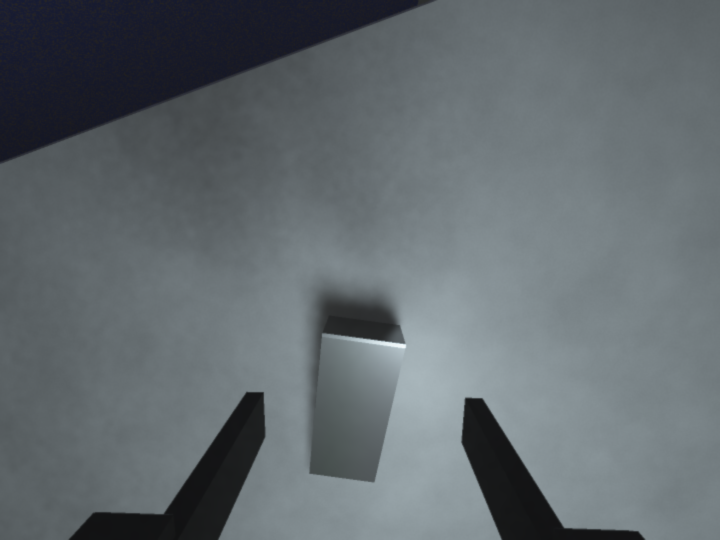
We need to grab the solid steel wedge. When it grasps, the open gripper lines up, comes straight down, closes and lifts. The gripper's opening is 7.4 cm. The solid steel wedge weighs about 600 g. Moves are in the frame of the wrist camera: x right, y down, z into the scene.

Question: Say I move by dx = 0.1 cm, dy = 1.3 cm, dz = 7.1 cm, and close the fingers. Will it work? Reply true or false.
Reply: true
